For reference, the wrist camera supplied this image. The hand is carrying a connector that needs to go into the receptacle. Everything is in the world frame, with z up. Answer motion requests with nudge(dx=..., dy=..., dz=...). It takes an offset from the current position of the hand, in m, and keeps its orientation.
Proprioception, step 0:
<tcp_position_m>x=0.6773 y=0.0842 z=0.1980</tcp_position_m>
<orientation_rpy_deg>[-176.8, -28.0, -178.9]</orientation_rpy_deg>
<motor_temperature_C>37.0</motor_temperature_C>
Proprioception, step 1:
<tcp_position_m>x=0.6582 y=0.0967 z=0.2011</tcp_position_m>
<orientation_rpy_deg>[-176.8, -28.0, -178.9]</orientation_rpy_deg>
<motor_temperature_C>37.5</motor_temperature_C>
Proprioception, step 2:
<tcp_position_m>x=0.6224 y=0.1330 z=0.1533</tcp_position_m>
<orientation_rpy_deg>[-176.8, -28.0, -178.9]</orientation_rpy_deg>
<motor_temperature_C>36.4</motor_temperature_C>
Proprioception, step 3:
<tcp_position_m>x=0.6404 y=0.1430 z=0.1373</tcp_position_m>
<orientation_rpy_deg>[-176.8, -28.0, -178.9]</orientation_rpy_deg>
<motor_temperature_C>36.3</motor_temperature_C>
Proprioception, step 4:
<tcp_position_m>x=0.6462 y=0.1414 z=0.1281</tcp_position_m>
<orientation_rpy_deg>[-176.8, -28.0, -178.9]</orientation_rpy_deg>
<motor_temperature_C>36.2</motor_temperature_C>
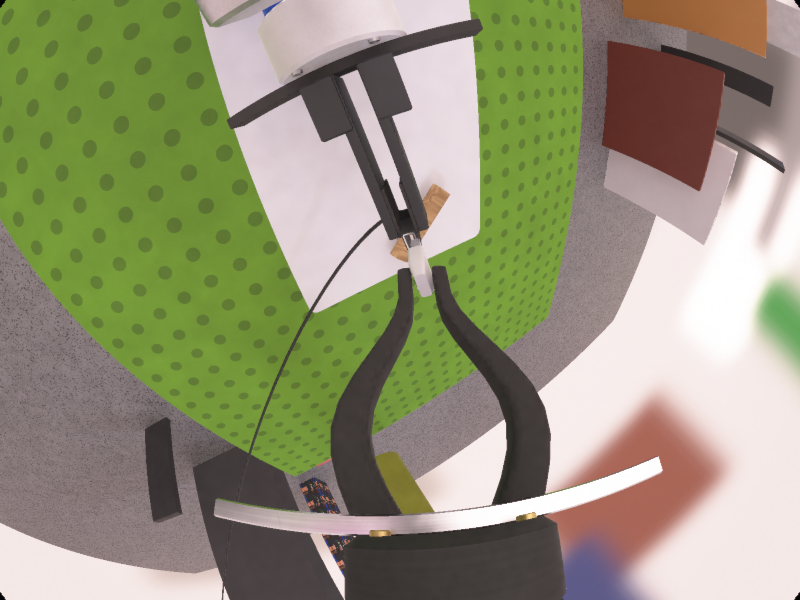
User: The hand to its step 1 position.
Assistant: nudge(dx=0.0120, dy=-0.0447, dz=0.0730)
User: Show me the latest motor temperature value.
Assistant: 36.2 C
